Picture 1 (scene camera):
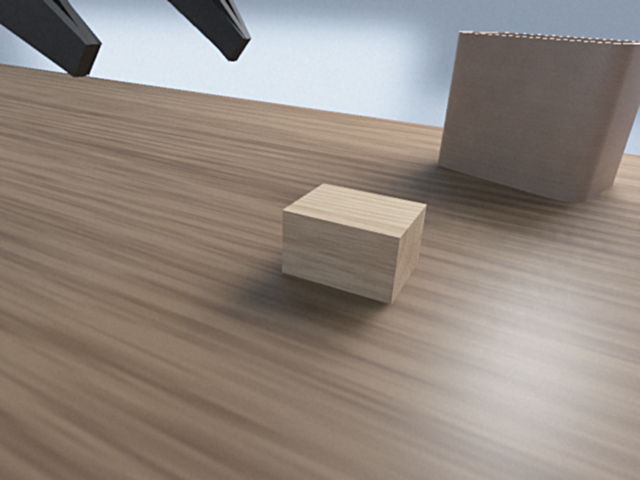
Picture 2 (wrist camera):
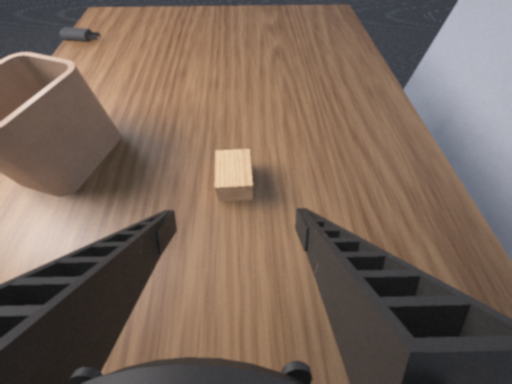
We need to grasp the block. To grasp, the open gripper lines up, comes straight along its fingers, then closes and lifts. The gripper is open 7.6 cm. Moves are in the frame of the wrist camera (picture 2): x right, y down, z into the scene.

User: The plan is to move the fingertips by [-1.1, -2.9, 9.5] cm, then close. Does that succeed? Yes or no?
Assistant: Yes

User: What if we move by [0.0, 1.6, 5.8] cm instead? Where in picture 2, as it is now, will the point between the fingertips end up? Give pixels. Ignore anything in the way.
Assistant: [241, 229]
